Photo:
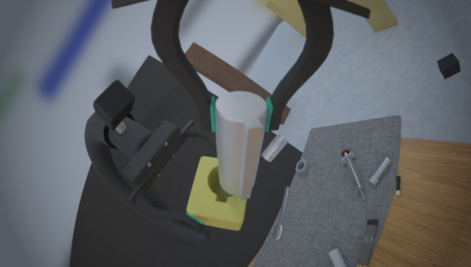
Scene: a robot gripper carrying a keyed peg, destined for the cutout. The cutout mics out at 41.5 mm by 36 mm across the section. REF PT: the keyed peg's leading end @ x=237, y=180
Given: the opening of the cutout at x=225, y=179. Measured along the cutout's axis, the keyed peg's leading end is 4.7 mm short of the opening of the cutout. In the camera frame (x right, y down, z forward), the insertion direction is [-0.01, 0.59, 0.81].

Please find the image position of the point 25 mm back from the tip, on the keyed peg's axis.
x=237, y=165

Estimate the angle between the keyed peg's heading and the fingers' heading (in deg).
0°

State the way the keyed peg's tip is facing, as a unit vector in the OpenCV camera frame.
[-0.02, 0.73, 0.68]

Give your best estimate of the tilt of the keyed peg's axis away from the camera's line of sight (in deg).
32°

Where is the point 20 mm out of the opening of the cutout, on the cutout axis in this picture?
x=224, y=171

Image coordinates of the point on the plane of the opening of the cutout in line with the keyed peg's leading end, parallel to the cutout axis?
x=236, y=181

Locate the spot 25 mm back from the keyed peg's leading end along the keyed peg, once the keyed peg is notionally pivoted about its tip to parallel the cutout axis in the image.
x=237, y=169

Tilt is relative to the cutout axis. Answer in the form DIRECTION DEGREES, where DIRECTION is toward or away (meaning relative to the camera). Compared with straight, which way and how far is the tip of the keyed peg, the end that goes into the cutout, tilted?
toward 11

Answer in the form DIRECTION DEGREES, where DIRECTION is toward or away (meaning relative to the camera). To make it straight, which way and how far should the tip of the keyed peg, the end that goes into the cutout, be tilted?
away 11

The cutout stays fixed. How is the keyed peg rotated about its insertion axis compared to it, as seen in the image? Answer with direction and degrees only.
counterclockwise 28 degrees

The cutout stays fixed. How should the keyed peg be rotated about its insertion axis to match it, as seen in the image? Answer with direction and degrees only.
clockwise 28 degrees

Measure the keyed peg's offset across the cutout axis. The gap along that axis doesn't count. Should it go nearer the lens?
No

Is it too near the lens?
Yes
